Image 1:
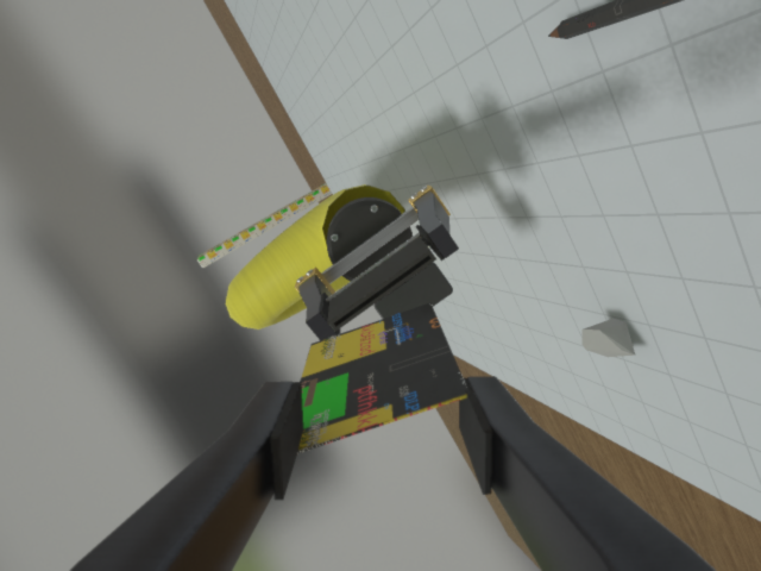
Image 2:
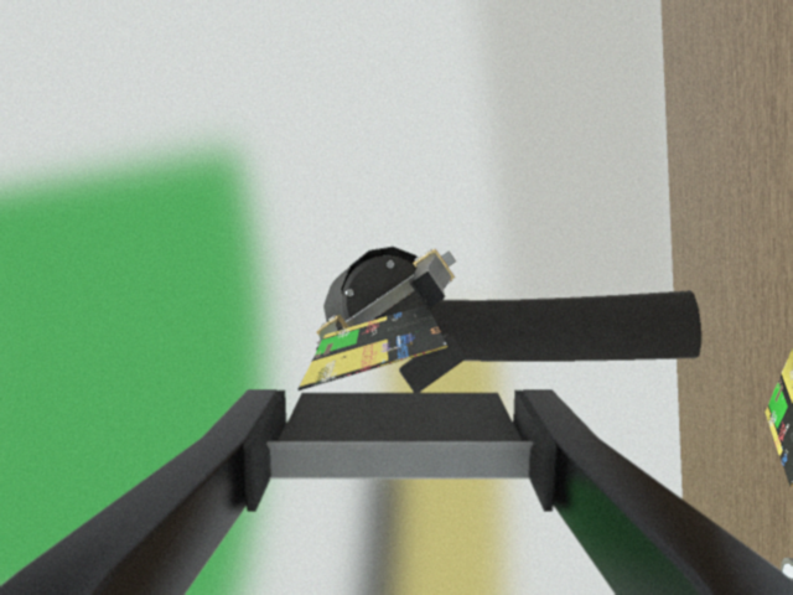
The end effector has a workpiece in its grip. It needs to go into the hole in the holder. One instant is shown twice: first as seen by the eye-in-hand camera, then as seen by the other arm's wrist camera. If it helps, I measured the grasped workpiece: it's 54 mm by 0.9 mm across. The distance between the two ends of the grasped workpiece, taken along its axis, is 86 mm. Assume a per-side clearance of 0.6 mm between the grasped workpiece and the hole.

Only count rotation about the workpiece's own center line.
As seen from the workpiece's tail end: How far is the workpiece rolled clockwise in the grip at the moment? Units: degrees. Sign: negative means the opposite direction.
-18.2

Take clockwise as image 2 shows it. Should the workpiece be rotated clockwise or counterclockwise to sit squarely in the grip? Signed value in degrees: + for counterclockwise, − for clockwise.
18.2
